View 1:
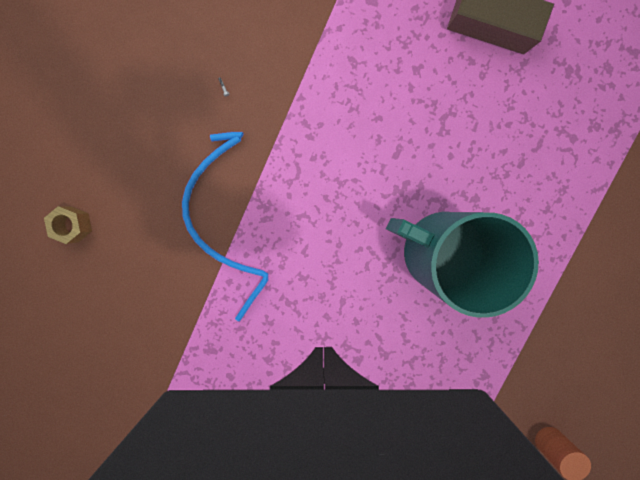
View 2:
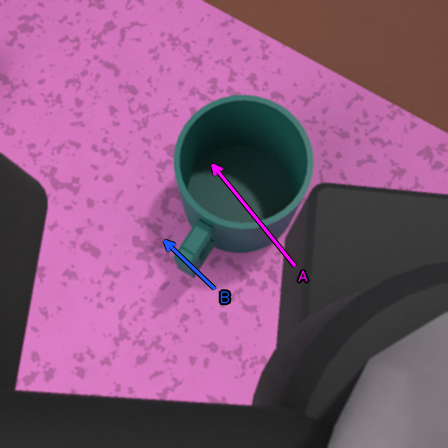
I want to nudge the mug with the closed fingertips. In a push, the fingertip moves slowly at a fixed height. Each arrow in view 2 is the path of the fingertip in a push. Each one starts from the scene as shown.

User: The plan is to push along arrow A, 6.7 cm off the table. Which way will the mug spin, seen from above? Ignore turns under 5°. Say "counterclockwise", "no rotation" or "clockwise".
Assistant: clockwise

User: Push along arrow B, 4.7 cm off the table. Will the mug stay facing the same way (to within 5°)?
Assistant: No.
